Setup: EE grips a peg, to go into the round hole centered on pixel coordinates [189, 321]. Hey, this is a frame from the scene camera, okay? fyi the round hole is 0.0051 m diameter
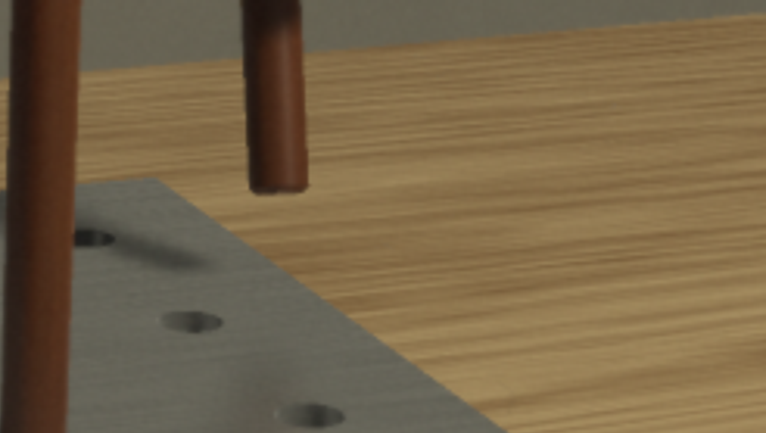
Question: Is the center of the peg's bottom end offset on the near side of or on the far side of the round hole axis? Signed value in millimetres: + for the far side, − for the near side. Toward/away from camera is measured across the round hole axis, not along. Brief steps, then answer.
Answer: Tip at [279, 193], round hole at [189, 321]
Gap along the axis ≈ 7.5 mm
Pushed straight in, it lands at [273, 286]
Its miss has a component of 39.3 px to the far side
Scale that way ≈ 4.16 px/mm
Offset = 39.3 / 4.16 = 9.4 mm
So: 9.4
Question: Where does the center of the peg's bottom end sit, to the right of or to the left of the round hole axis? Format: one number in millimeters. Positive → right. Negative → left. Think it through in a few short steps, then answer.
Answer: Tip at [279, 193], round hole at [189, 321]
Gap along the axis ≈ 7.5 mm
Pushed straight in, it lands at [273, 286]
Its miss has a component of 82.1 px right
Scale that way ≈ 12.95 px/mm
Offset = 82.1 / 12.95 = 6.3 mm
So: 6.3
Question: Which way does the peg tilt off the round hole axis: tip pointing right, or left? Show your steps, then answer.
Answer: Tip at [279, 193]
10 mm back along its center line: [273, 63]
If it were straight, that would be at [286, 67]
The difference has a component of 12.7 px left
At about 13.02 px/mm, that's 12.7 / 13.02 = 1.0 mm
Its tail end leans asin(1.0 / 10) = 6° that way, so its tip points right
So: right
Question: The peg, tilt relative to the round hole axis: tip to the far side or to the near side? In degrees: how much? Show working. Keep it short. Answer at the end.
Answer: If it were straight, the peg would be seen about 73° from end-on
It's seen about 94° from end-on
Its tail end leans 94 - 73 = 21° to the far side, so its tip points to the near side
So: 21° to the near side
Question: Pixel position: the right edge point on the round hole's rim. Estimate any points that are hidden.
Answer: [223, 323]
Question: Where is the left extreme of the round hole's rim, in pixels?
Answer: [156, 319]
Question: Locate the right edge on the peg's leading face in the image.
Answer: [303, 192]
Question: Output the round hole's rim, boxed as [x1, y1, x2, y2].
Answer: [156, 310, 223, 332]
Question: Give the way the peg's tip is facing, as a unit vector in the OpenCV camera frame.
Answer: [0.05, 1.00, 0.07]
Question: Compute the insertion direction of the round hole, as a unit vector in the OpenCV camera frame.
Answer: [-0.04, 0.91, 0.42]
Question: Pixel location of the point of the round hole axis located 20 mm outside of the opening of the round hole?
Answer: [202, 64]
